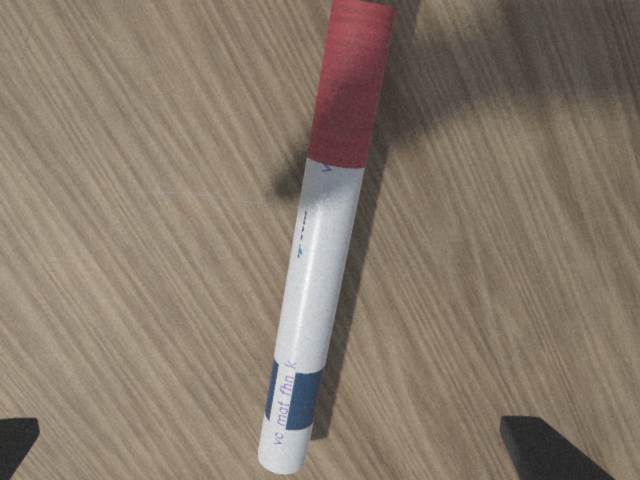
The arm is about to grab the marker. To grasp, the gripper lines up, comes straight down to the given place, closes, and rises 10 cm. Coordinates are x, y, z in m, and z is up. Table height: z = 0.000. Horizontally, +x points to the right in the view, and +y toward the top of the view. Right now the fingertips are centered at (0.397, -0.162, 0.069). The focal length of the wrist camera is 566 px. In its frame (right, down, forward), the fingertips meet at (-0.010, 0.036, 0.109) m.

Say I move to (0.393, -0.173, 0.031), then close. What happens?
The fingers miss it, and close on air.
